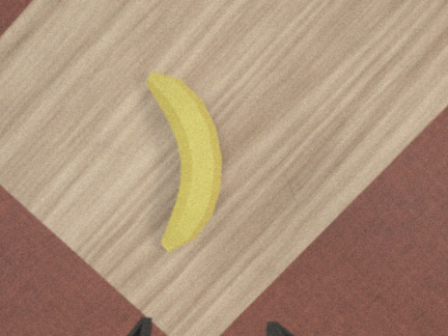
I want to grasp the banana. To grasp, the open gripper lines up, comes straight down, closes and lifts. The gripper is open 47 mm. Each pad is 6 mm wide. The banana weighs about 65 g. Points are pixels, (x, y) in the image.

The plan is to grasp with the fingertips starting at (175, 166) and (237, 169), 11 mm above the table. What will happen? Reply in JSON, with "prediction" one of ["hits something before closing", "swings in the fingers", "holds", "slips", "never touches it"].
{"prediction": "holds"}
